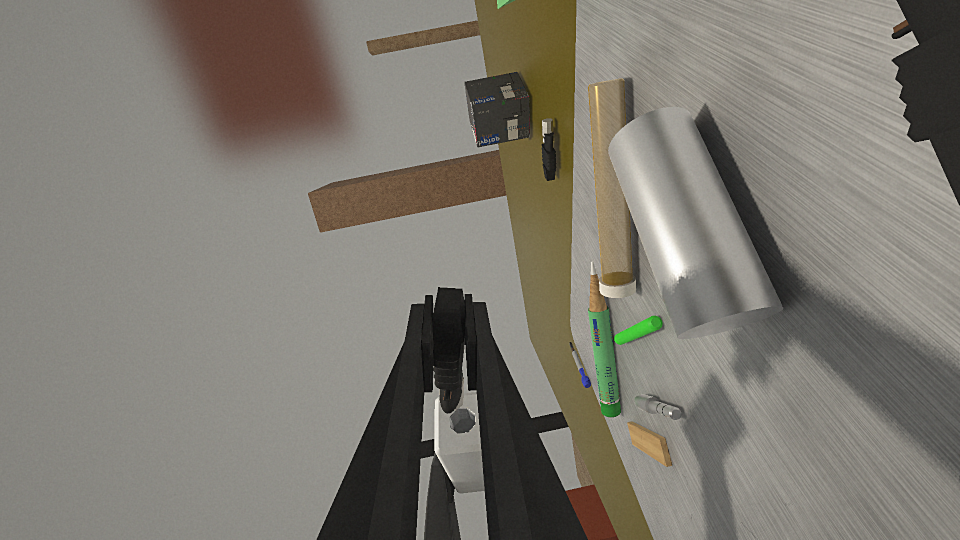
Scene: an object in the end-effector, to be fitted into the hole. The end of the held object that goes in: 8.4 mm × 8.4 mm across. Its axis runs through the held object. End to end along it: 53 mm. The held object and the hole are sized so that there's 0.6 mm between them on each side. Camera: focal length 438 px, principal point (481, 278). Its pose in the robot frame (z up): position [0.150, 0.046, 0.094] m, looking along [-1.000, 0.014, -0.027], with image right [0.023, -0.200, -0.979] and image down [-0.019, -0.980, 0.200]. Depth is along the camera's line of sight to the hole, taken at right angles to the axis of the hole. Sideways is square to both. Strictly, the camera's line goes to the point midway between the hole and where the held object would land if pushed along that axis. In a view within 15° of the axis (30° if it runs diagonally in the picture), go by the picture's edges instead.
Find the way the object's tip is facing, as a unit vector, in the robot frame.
[-0.69, -0.71, 0.16]

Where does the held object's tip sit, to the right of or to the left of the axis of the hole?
Left

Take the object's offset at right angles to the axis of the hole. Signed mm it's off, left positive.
1 mm

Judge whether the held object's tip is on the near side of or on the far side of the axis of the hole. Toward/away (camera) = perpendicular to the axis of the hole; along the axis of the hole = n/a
Far side

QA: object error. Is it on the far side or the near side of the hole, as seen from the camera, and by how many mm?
Far side, 3 mm

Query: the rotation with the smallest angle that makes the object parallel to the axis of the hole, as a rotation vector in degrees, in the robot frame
[6, -7, -4]

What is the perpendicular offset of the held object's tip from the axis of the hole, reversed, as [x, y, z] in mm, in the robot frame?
[1.5, -1.7, -1.6]

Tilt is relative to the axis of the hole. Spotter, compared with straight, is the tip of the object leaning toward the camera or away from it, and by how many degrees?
Toward the camera, 2°

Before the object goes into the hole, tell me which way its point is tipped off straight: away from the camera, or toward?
Toward

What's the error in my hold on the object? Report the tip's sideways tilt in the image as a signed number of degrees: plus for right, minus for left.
-10°

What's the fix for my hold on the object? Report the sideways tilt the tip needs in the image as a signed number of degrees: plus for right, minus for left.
10°
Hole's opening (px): (462, 420)
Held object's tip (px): (451, 400)
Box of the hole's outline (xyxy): [450, 408, 475, 433]
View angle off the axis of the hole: 25°
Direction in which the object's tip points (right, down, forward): [-0.03, 0.74, 0.68]

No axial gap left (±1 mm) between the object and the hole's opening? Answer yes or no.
No
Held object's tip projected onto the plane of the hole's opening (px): (457, 415)
